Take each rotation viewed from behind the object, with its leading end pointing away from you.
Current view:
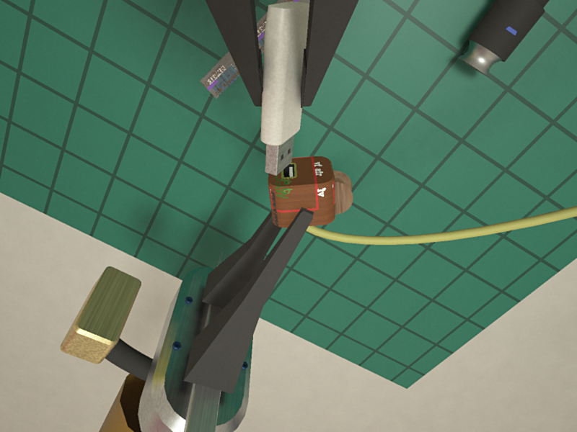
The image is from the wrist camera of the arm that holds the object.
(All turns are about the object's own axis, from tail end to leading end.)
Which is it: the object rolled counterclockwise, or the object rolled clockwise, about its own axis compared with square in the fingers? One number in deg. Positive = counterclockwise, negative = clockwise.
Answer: -27
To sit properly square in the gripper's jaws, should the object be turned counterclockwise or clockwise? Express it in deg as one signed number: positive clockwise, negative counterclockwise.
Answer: -27
